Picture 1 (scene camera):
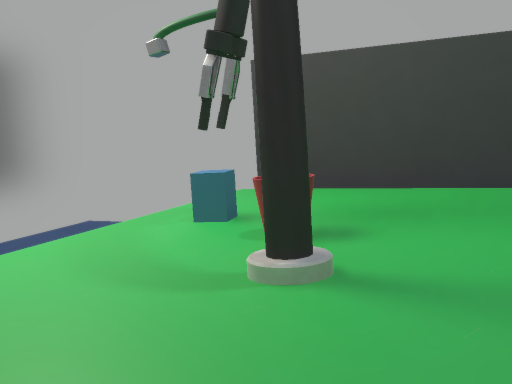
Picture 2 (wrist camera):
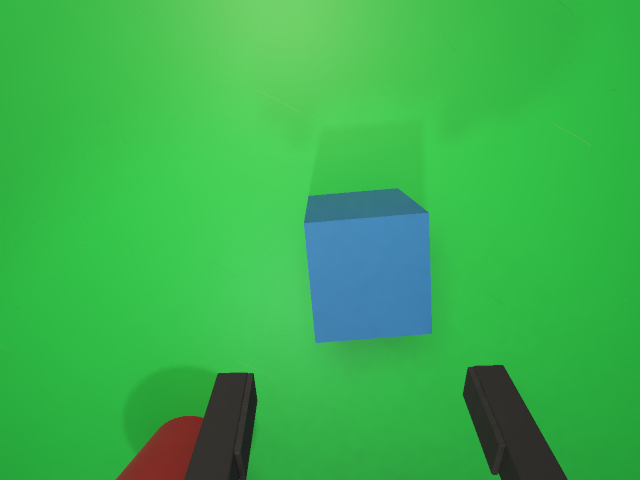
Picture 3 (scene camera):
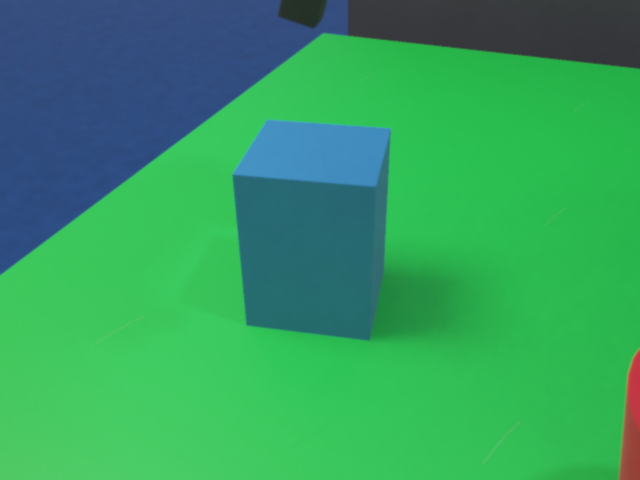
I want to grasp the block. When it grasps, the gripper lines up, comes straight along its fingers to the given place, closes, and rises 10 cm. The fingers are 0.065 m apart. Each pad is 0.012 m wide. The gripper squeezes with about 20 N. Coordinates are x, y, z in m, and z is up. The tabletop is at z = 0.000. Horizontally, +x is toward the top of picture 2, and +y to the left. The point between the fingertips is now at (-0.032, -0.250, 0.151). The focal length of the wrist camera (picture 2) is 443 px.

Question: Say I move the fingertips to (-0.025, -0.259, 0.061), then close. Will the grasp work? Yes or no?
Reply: Yes
